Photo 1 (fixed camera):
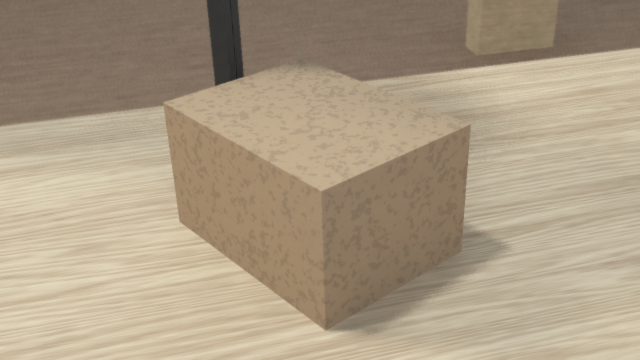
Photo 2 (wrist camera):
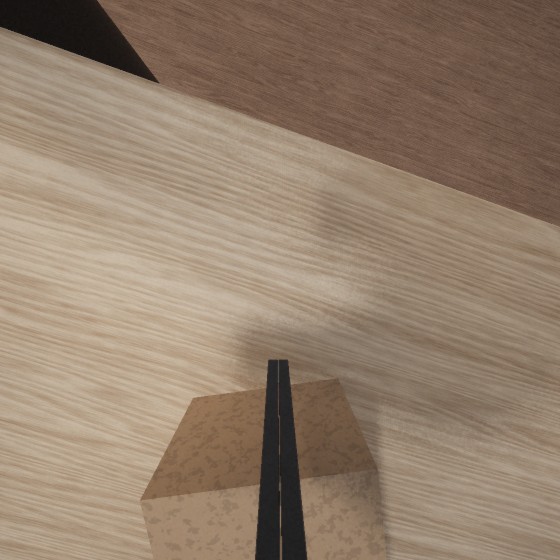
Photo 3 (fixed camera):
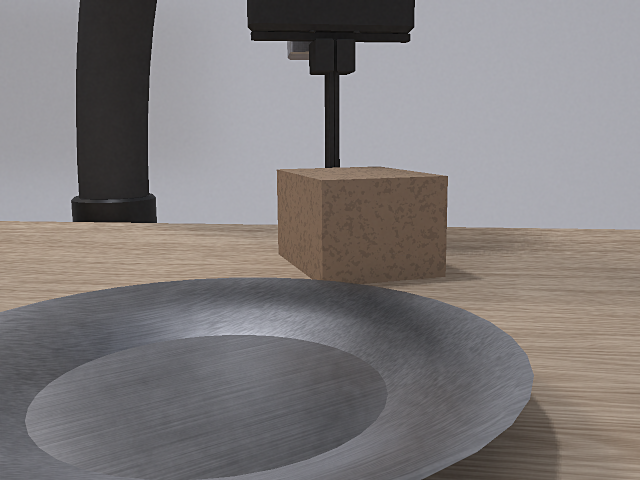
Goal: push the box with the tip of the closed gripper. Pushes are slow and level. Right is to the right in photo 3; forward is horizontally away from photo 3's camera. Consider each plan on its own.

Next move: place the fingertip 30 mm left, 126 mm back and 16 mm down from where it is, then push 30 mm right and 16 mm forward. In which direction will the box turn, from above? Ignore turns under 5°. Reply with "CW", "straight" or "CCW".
CCW

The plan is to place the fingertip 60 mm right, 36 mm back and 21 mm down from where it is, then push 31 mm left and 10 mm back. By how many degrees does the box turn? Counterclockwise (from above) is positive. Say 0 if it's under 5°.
9

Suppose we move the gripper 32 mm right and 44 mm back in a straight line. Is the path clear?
No

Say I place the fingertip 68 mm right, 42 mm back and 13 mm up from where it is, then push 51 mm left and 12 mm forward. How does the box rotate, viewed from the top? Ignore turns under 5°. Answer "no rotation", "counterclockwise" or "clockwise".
counterclockwise

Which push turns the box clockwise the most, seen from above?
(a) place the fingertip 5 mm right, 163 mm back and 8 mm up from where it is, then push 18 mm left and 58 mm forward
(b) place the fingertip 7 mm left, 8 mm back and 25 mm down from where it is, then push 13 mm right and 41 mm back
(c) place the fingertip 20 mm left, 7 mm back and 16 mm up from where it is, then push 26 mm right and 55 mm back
(a)

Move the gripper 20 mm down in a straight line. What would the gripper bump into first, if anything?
Nothing
